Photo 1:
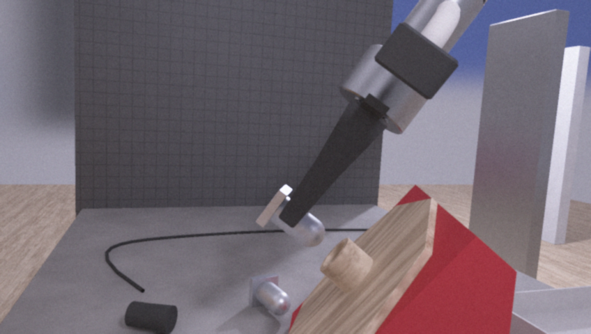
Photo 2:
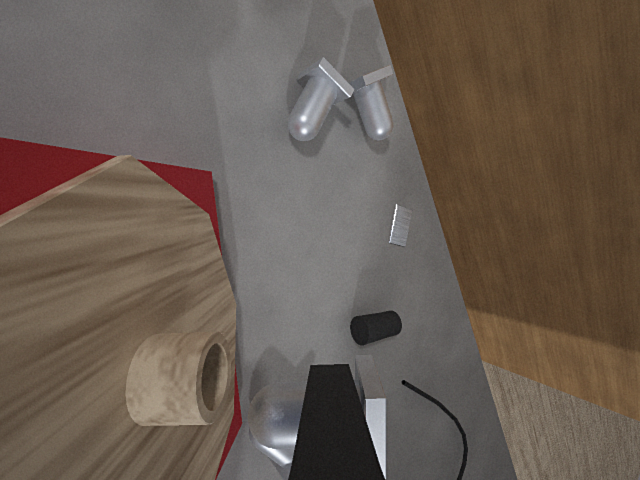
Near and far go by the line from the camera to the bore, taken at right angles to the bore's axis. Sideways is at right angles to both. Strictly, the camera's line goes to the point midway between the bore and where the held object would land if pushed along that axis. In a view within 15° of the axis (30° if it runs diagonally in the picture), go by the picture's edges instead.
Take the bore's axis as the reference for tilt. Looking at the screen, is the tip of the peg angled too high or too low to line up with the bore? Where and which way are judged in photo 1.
Too high

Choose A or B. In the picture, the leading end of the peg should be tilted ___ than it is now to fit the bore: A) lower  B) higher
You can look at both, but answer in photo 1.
A

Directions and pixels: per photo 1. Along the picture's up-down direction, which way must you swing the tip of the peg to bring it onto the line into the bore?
Downward

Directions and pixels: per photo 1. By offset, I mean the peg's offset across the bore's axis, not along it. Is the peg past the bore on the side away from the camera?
Yes

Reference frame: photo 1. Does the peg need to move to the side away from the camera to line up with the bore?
No

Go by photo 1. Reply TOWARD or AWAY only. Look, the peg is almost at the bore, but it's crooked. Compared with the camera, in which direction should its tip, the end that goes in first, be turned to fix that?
AWAY

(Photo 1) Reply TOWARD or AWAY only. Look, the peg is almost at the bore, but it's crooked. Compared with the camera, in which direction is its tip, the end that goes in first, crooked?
TOWARD

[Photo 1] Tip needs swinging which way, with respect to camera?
Away from the camera.

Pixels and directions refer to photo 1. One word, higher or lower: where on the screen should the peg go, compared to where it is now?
lower
